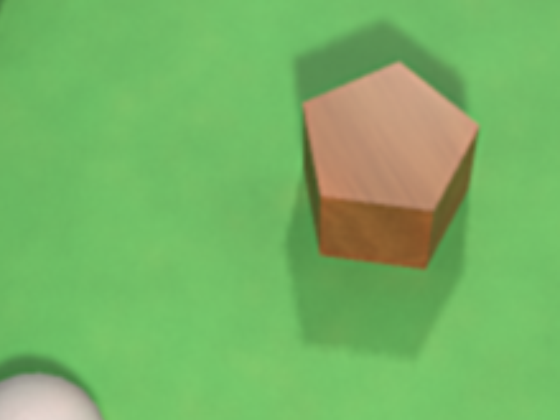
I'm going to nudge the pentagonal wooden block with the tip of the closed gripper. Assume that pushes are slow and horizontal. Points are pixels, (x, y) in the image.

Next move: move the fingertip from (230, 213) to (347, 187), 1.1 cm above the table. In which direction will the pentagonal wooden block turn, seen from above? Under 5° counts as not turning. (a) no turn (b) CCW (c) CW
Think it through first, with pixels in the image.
In the image, it goes mostly right.
The center of mass is at (384, 170). Projected to the push's height, it's at (383, 180).
The push's line passes through the center of mass.
Pushing right, through the center of mass, slides it with almost no turn.
Answer: a
